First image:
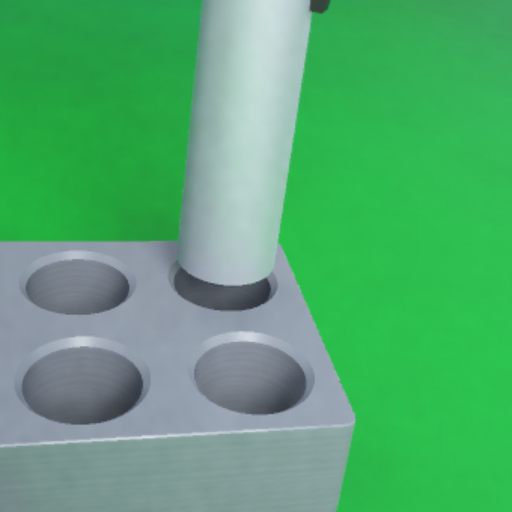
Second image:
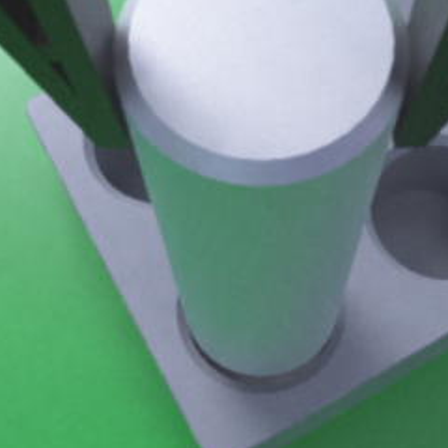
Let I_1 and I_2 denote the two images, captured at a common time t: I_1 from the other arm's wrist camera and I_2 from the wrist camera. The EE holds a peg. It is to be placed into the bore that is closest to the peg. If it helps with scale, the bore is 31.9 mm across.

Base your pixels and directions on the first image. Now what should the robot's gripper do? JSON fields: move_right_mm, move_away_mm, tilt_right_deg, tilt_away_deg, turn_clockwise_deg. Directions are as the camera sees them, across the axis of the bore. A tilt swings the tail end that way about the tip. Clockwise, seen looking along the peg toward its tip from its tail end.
{"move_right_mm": 0.0, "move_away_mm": 0.0, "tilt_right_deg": 0, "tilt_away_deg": 0, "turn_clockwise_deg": 0}
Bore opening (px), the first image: (223, 278)
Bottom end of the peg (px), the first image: (225, 263)
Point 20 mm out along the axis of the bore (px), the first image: (229, 225)
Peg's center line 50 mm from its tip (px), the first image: (242, 121)
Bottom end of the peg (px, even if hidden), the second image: (261, 300)
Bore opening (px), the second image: (261, 308)
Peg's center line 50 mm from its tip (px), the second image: (261, 219)
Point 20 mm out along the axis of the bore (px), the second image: (261, 282)
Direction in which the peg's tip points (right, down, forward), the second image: [0.00, 0.38, 0.92]
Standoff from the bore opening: 6 mm
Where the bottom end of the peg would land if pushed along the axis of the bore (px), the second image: (261, 308)
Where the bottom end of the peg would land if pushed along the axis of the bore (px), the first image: (223, 278)

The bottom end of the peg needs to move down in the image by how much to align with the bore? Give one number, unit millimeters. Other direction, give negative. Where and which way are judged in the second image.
0
